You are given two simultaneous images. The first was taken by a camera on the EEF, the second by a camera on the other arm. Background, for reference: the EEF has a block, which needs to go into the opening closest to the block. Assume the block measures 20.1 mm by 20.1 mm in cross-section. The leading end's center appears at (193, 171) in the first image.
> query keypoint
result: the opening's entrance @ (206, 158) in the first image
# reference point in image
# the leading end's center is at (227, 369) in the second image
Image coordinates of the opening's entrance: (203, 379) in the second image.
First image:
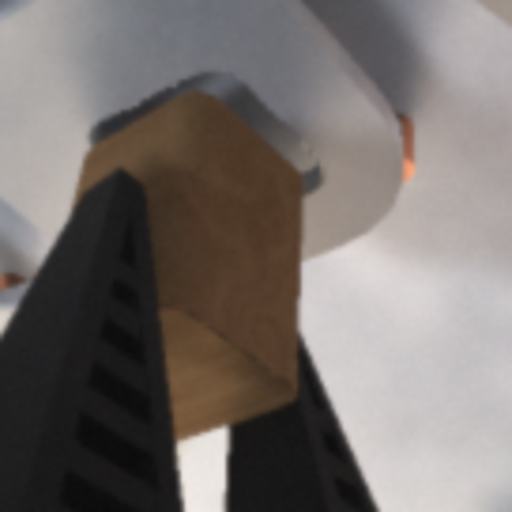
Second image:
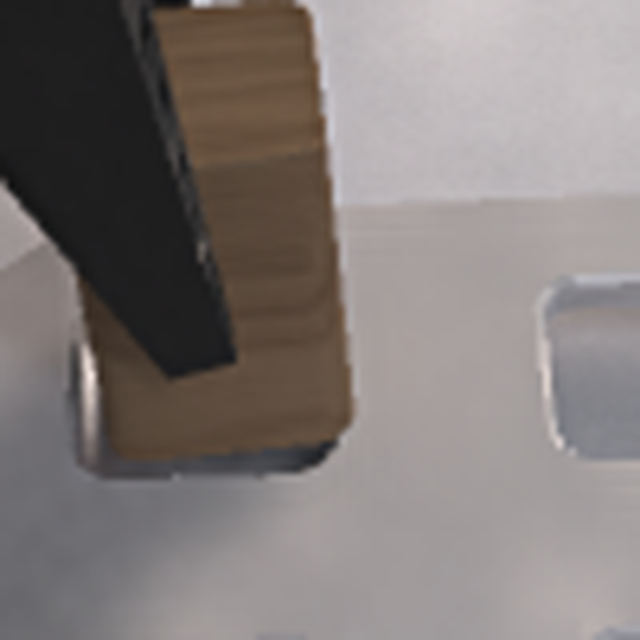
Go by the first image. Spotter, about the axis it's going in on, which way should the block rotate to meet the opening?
Clockwise

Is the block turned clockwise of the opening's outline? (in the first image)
No.

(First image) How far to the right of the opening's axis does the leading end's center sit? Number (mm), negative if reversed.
-1.2

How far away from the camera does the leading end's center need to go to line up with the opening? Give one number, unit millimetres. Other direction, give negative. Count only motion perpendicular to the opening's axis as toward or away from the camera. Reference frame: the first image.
-1.7

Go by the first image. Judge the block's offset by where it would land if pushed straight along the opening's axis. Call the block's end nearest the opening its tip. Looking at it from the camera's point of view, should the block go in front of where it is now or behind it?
front

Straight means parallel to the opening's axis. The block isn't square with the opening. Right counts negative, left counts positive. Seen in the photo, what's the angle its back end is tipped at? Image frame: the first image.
-3°
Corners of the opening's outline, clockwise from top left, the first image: (81, 134), (222, 65), (332, 180), (193, 237)
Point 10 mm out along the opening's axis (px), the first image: (193, 224)
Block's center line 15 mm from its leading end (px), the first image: (179, 272)
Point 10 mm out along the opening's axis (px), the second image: (195, 290)
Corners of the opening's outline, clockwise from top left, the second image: (82, 298), (327, 289), (333, 466), (71, 476)
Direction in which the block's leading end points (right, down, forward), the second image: [0.09, 0.70, 0.71]
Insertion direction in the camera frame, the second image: [0.04, 0.69, 0.73]
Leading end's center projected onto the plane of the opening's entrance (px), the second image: (228, 376)
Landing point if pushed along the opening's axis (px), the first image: (194, 166)
